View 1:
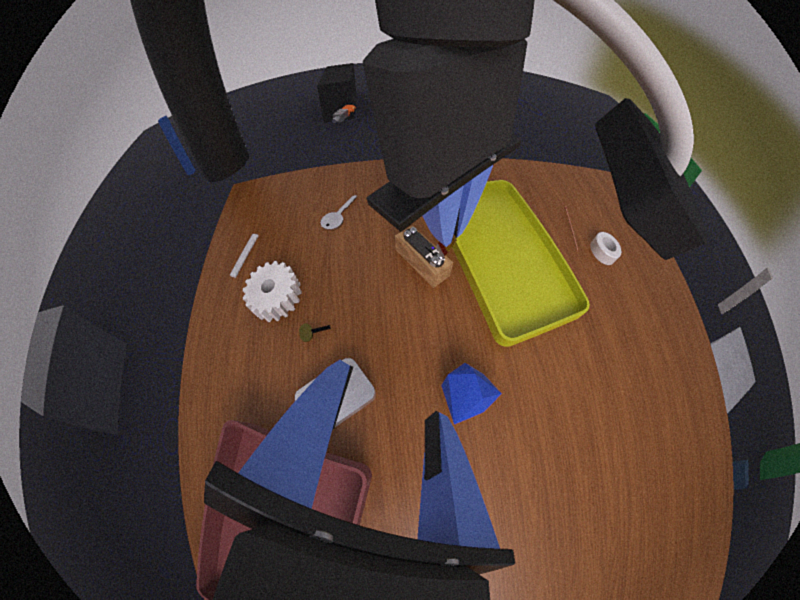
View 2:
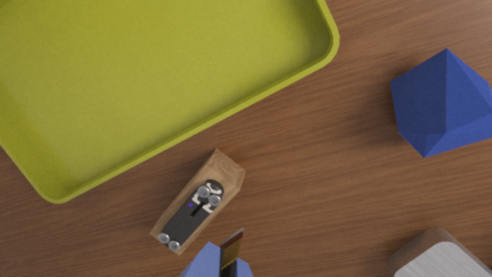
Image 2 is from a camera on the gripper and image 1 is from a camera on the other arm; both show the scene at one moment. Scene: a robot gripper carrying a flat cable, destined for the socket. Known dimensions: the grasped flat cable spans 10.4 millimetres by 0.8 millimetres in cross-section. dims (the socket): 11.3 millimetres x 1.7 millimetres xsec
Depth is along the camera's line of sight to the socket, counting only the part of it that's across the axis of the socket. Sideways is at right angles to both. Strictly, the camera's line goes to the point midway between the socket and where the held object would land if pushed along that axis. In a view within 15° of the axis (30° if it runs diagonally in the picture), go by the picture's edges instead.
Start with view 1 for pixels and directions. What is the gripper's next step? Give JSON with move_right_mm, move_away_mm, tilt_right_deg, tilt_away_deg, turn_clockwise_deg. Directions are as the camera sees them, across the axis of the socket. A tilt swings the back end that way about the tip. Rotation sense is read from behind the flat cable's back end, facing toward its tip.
{"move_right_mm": -8.0, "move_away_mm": 23.4, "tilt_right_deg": -14, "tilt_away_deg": 5, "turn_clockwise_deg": -14}
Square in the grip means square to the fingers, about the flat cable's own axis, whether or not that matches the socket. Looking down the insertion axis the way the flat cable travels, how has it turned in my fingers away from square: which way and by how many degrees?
Clockwise, 18.8 degrees
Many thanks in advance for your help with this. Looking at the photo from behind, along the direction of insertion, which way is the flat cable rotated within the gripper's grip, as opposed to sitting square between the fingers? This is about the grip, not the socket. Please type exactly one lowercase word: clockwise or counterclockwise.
clockwise
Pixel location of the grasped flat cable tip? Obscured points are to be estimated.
(439, 252)
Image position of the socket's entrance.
(429, 250)
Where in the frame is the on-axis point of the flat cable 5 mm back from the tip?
(442, 249)
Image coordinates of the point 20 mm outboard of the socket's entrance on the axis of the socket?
(431, 234)
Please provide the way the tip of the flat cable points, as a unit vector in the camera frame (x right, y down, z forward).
[-0.25, 0.34, 0.91]
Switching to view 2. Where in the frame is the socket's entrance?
(197, 209)
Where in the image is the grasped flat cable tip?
(232, 235)
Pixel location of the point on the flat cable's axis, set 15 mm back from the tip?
(227, 252)
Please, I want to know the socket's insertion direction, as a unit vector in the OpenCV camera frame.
[0.15, -0.33, 0.93]
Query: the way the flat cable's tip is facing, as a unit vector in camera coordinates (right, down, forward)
[0.07, -0.09, 0.99]
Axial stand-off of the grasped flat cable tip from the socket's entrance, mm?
30 mm
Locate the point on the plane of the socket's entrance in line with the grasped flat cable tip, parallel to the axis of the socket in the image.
(244, 196)
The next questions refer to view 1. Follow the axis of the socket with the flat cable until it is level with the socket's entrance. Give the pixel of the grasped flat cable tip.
(435, 274)
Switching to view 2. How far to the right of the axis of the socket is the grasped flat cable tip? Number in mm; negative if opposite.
18
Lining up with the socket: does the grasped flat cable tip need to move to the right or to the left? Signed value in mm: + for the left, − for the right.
18
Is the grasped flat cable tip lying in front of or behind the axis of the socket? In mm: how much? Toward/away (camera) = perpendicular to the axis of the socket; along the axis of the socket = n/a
17 mm in front
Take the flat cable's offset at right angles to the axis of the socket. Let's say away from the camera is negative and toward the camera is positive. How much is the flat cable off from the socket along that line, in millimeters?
+17 mm
